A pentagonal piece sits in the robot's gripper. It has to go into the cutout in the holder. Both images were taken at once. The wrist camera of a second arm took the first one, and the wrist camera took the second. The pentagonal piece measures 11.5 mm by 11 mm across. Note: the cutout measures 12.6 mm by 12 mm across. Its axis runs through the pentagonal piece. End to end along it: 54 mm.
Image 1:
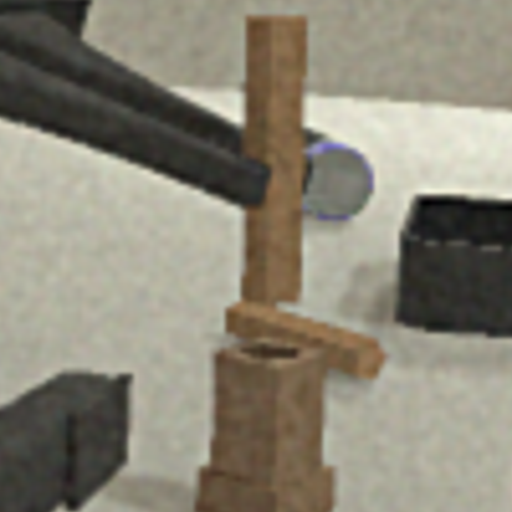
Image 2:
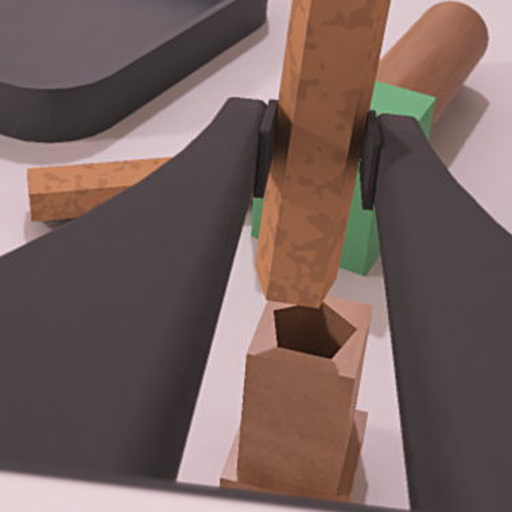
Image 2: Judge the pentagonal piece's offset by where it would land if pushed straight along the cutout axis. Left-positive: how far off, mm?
3.2 mm
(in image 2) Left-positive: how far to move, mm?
-3.2 mm
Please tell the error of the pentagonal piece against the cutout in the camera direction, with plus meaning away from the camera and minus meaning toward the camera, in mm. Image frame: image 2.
-1.8 mm
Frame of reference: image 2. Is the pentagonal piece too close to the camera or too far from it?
Too close
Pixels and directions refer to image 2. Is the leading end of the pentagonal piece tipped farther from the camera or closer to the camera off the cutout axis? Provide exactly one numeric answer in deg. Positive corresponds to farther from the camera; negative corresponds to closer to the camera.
0
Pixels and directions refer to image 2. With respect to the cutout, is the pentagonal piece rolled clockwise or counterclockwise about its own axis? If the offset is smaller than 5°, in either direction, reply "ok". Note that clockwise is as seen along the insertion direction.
Counterclockwise
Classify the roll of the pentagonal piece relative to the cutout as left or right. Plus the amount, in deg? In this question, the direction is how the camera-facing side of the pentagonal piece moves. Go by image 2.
Right, 9°
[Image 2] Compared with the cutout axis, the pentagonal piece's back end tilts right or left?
Right
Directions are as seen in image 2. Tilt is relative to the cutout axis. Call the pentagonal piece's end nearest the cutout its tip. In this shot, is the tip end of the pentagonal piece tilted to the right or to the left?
It's tilted to the left.
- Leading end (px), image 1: [272, 298]
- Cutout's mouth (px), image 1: [270, 352]
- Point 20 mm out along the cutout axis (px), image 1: [274, 250]
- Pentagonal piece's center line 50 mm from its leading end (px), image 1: [277, 40]
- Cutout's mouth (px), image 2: [312, 328]
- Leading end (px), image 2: [294, 281]
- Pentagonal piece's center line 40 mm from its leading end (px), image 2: [339, 16]
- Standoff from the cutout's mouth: 9.7 mm
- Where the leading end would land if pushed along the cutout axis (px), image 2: [288, 334]
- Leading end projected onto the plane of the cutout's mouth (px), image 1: [271, 347]
